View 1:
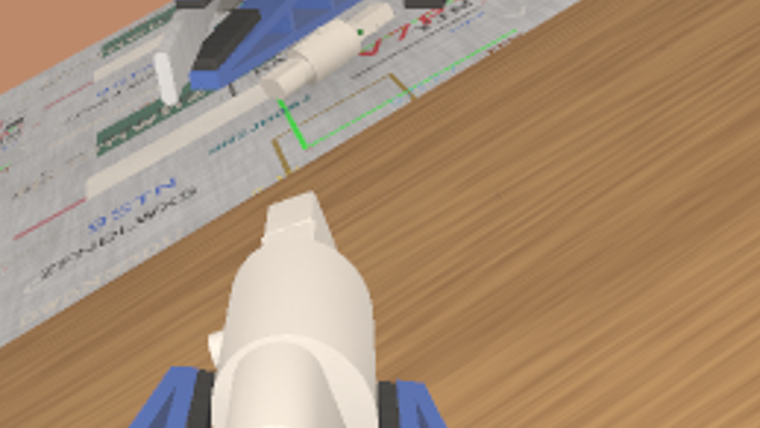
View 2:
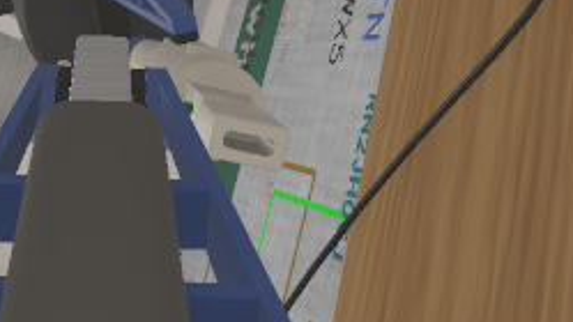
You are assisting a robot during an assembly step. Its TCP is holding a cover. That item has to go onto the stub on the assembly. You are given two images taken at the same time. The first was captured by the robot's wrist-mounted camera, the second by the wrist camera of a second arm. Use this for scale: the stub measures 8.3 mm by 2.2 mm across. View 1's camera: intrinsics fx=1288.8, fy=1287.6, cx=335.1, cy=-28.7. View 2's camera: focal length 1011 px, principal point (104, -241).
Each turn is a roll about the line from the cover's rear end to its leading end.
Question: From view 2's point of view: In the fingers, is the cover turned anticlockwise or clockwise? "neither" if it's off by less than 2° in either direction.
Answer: clockwise

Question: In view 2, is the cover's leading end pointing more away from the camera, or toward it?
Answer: toward

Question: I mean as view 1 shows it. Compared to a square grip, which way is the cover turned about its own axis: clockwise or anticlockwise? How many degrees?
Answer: anticlockwise, 24°

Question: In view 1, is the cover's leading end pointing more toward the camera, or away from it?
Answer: away

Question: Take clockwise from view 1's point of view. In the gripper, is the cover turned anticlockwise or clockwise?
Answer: anticlockwise

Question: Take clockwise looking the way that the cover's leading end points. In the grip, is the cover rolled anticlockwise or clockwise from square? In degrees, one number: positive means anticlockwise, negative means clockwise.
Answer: 24
